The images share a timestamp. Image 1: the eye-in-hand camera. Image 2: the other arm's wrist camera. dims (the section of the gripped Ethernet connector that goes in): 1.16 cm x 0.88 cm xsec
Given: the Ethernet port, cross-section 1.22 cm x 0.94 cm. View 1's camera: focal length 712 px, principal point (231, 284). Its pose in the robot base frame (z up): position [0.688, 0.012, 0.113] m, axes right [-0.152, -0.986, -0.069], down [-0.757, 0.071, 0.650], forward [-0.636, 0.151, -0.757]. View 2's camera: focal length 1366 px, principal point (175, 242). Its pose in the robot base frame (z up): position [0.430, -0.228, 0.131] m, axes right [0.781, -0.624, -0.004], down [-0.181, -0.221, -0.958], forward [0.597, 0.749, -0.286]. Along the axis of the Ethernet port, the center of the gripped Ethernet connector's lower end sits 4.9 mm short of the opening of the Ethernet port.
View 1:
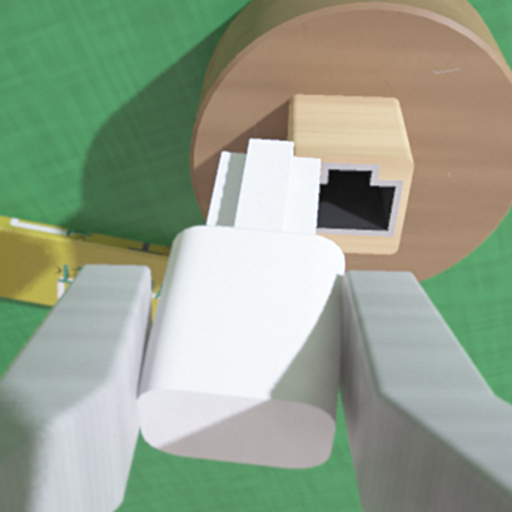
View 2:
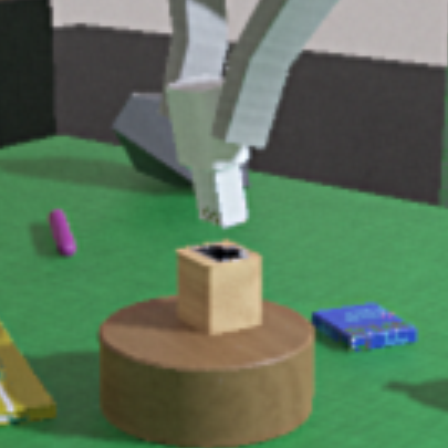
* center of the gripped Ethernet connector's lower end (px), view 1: (270, 175)
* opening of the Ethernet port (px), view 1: (345, 207)
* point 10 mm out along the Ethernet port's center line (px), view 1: (349, 253)
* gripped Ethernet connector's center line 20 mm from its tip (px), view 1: (252, 303)
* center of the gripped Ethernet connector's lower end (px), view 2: (223, 219)
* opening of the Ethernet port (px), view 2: (218, 253)
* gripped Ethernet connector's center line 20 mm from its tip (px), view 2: (209, 142)
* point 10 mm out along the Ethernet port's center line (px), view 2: (218, 213)
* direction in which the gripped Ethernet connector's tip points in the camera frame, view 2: [0.17, 0.94, 0.31]
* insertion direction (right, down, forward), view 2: [0.00, 0.96, 0.29]
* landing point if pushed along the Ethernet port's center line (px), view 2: (223, 238)
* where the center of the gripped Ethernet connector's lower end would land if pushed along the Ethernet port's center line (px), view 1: (271, 155)
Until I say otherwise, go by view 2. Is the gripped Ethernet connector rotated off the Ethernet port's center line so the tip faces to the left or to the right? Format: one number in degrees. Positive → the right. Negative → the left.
10
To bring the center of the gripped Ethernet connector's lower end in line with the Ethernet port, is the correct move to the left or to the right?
left
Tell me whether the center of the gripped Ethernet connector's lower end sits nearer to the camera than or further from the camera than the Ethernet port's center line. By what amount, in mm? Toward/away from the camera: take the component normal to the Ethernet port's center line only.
further, 12.5 mm
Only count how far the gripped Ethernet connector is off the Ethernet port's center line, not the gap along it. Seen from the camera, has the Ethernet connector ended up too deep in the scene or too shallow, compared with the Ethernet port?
Too deep
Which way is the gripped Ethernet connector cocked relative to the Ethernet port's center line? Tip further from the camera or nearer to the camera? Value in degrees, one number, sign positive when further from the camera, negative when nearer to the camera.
2
